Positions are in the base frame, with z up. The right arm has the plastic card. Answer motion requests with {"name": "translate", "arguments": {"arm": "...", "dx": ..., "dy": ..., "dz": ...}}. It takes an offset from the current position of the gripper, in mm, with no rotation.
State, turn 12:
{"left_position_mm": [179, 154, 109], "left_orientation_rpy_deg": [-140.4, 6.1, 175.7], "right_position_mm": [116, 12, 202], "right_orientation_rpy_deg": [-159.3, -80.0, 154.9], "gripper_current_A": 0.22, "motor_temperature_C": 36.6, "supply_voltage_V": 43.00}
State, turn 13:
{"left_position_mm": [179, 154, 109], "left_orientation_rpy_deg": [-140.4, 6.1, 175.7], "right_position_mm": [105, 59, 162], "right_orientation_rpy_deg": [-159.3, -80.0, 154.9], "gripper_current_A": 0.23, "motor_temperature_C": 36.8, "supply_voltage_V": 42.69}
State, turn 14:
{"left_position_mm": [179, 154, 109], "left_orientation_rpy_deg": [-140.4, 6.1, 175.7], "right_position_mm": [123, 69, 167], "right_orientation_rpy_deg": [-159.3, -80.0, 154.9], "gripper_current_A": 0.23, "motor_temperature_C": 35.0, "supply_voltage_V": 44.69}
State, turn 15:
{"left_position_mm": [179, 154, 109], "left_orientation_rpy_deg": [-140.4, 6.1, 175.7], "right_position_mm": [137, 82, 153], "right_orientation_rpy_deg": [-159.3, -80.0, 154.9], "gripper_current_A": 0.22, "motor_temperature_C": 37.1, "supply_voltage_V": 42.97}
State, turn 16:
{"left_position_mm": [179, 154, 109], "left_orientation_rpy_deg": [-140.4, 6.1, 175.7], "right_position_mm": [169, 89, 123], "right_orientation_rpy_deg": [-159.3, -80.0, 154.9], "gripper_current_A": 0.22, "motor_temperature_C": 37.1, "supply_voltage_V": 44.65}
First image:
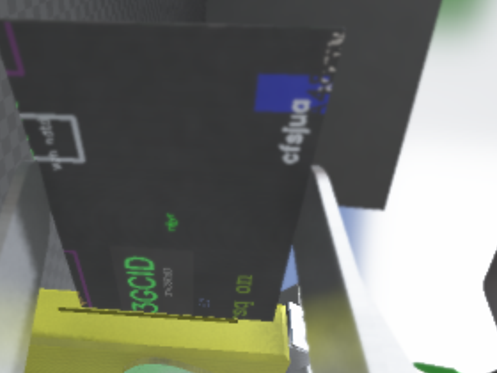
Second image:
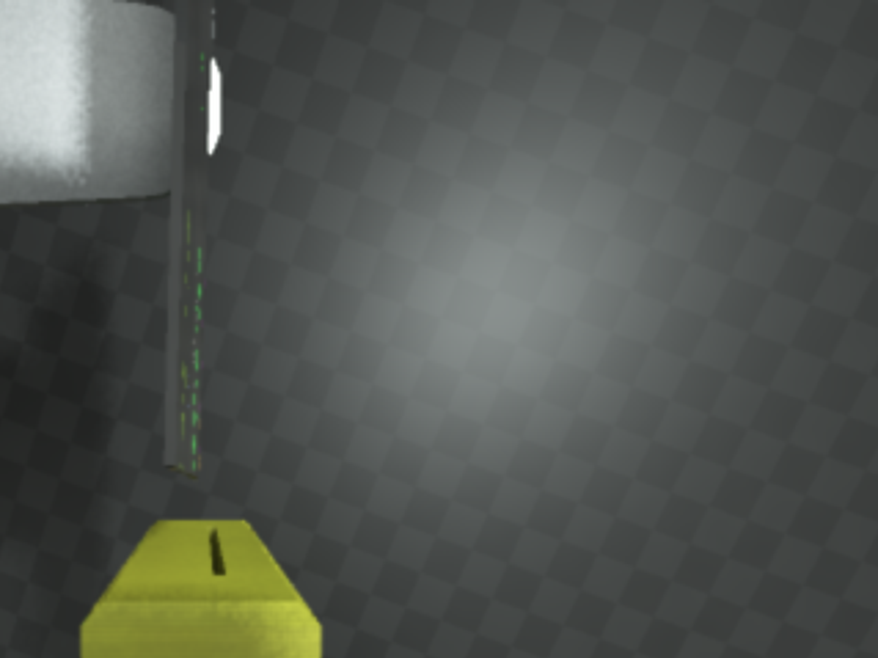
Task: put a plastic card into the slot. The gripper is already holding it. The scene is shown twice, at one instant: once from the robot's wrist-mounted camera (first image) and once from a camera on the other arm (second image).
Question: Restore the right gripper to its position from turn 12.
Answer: {"name": "translate", "arguments": {"arm": "right", "dx": -53, "dy": -77, "dz": 79}}
